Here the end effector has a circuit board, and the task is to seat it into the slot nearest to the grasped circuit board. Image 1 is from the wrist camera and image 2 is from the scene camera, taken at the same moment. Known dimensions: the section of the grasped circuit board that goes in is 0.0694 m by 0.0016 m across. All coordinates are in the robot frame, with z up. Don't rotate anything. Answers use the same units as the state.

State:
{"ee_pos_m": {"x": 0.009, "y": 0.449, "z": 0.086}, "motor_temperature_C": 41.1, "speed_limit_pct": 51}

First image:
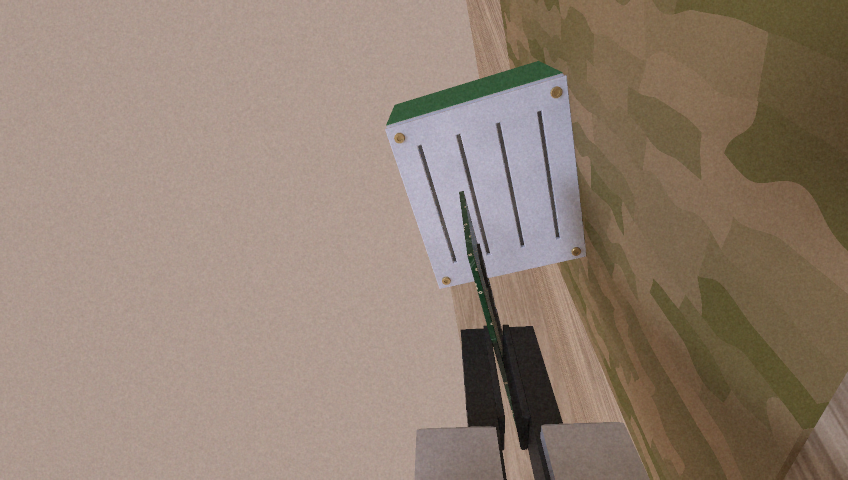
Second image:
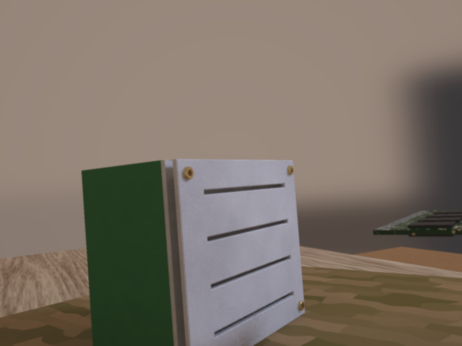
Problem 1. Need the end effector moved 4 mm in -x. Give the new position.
{"x": 0.005, "y": 0.449, "z": 0.086}
